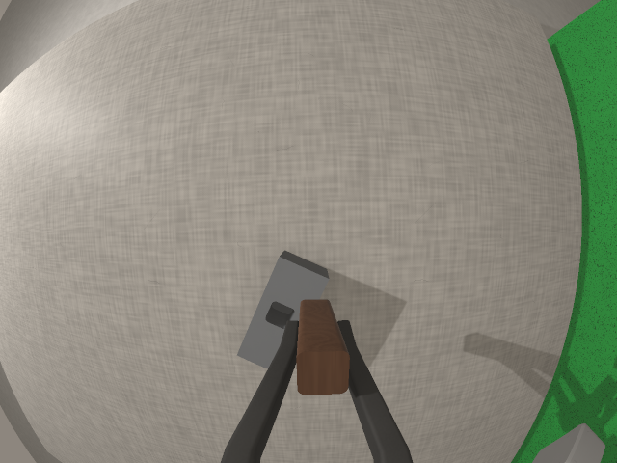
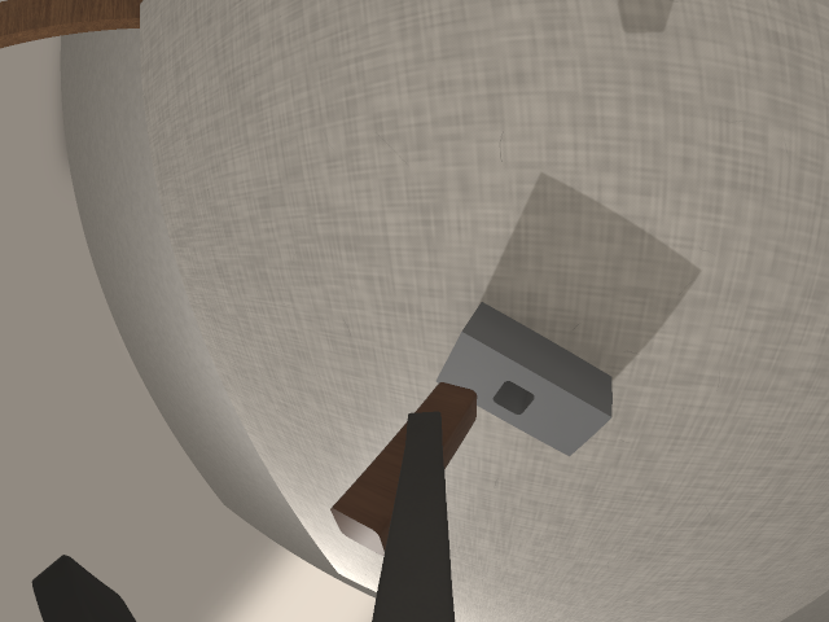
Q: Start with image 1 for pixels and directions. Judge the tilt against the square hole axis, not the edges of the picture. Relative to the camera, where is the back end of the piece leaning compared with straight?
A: Toward the camera
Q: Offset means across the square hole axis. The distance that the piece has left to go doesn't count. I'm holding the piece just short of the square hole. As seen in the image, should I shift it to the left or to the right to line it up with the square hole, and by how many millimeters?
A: To the left, 24.8 mm
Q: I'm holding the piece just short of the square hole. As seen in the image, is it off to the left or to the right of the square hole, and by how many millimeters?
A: To the right, 24.8 mm
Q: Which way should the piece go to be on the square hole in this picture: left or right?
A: left
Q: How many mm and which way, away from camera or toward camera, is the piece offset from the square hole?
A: 23.9 mm toward the camera.
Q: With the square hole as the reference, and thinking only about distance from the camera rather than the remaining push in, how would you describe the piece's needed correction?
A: Further from the camera
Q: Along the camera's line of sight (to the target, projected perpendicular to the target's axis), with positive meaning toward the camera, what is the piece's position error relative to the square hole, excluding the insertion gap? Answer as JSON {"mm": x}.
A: {"mm": 23.9}
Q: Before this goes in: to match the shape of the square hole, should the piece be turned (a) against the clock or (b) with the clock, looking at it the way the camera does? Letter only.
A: b
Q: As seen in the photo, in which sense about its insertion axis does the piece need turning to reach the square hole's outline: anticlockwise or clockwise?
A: clockwise
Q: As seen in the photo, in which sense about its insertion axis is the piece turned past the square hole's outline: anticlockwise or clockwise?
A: anticlockwise
